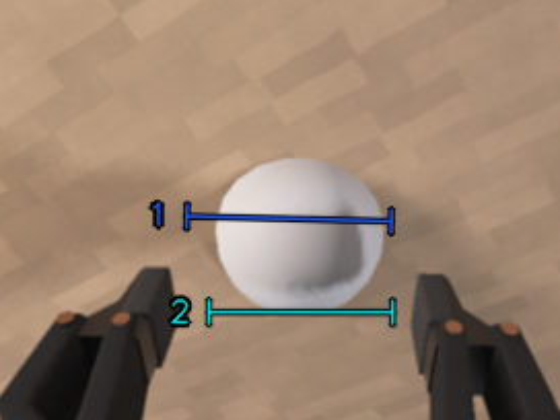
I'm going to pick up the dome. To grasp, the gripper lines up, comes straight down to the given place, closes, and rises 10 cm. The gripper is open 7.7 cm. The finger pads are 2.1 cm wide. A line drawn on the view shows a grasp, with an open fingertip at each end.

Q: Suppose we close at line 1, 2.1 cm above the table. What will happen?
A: It slips out of the fingers as they lift.
